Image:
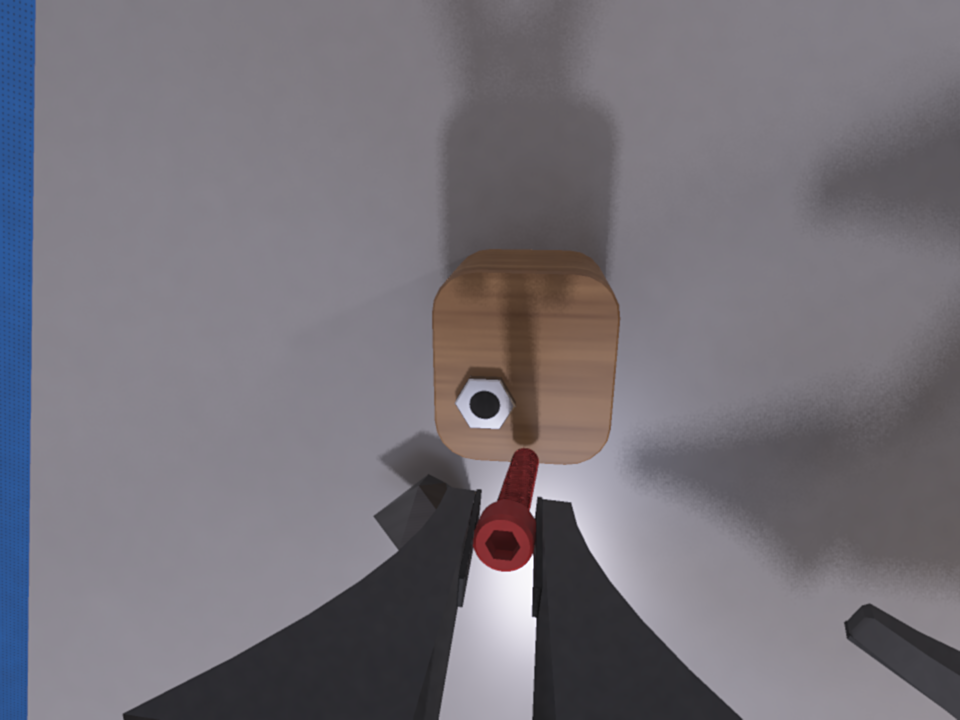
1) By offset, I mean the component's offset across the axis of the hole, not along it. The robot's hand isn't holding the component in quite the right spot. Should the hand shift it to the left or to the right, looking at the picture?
It should shift it to the left.
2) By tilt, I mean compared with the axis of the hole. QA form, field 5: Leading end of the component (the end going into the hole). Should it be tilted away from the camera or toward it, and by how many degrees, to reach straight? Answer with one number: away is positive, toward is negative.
-8°
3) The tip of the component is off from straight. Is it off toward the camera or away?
away
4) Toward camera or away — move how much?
14 mm toward the camera.
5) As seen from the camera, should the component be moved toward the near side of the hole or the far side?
near
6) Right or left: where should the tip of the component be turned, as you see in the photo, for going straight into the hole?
left
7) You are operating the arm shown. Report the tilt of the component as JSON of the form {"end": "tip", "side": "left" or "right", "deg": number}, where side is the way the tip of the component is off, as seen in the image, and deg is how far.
{"end": "tip", "side": "right", "deg": 5}
